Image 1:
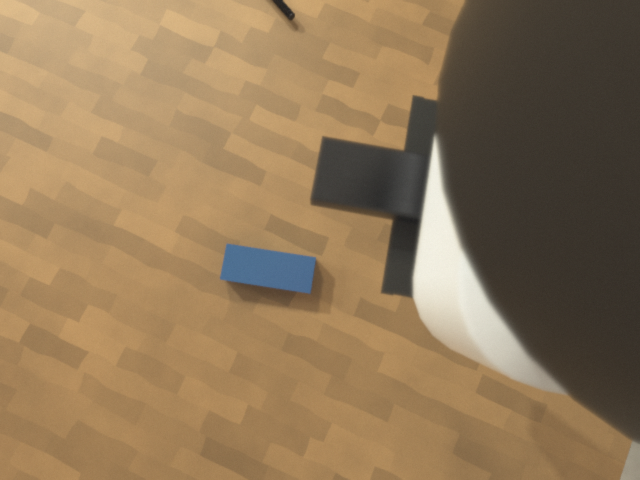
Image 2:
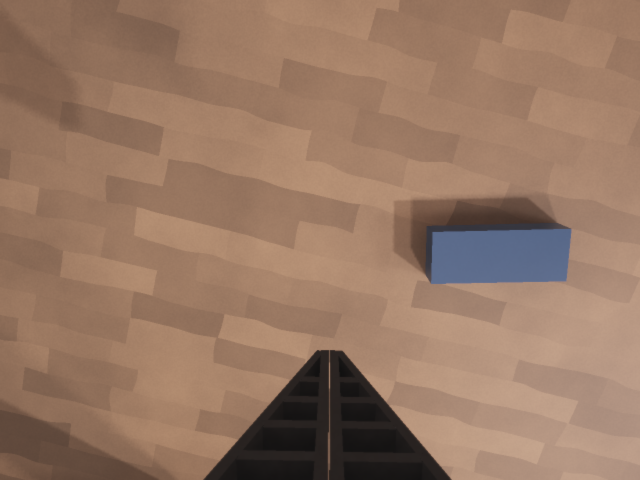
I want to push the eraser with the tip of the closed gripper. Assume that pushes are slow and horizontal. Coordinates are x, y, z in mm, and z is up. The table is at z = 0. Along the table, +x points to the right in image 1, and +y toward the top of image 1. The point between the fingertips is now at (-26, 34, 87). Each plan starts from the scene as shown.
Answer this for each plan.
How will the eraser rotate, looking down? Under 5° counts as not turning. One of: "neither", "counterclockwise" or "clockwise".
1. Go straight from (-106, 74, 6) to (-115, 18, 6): counterclockwise
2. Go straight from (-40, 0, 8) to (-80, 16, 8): neither
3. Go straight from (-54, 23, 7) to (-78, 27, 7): neither
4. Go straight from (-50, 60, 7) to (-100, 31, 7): clockwise
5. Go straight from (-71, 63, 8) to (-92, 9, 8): clockwise
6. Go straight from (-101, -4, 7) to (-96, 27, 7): counterclockwise
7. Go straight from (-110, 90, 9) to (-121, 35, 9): counterclockwise
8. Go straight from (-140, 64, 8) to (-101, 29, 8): counterclockwise
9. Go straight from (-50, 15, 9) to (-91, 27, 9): neither
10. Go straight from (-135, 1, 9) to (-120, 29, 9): clockwise
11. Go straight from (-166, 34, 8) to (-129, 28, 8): neither
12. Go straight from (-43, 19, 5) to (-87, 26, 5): neither
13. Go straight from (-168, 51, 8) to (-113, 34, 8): neither
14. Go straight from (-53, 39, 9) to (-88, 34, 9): neither
